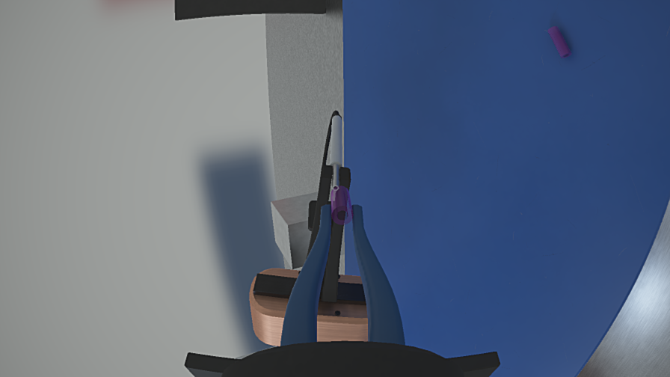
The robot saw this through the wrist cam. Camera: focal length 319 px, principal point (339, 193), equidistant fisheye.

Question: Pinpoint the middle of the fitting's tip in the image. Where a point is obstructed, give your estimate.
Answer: (335, 188)
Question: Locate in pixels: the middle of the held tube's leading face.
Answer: (340, 194)
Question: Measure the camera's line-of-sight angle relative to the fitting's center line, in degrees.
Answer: 35.3 degrees
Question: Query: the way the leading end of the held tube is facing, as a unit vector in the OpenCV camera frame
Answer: [-0.04, -0.39, 0.92]
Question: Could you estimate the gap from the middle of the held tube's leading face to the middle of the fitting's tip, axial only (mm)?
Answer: 7 mm
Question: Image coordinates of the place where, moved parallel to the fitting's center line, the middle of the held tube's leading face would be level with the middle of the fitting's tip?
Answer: (340, 187)
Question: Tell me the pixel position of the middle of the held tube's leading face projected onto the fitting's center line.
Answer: (335, 194)
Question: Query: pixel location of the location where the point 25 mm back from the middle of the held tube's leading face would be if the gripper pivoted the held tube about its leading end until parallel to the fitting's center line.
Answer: (340, 223)
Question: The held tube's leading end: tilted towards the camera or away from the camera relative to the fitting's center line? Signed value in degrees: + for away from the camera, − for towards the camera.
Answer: 13.2
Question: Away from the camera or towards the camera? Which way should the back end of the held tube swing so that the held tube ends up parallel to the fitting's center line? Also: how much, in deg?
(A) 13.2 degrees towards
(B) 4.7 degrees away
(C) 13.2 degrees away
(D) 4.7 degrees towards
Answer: C
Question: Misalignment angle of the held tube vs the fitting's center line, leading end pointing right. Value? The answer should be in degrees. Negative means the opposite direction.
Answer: -2.3
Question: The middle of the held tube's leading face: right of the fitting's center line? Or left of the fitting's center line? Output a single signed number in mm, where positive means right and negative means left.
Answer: 3
